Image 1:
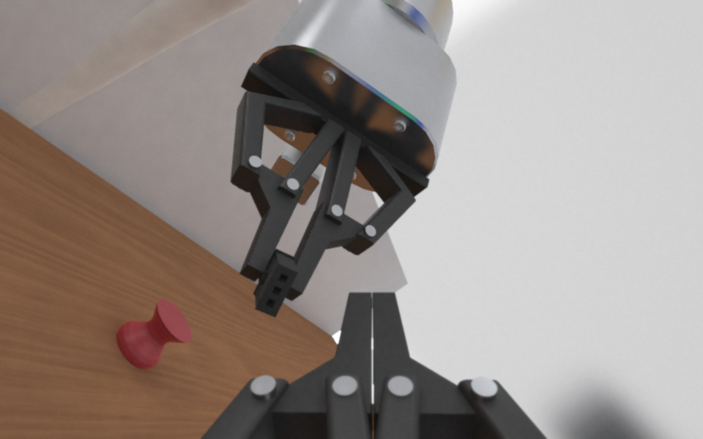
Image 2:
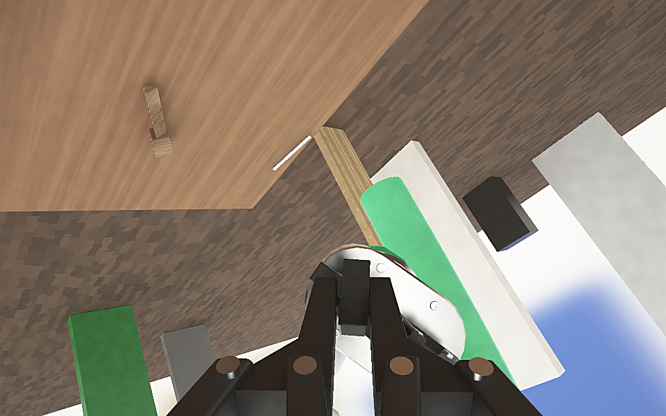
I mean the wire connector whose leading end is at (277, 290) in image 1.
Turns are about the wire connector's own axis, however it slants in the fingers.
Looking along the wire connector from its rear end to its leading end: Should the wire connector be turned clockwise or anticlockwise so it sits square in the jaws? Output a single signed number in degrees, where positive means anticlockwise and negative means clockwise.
4
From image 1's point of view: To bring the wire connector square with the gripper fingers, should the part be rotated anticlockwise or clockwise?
clockwise
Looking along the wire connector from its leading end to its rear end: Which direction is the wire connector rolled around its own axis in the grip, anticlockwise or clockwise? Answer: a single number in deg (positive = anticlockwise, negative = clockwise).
4
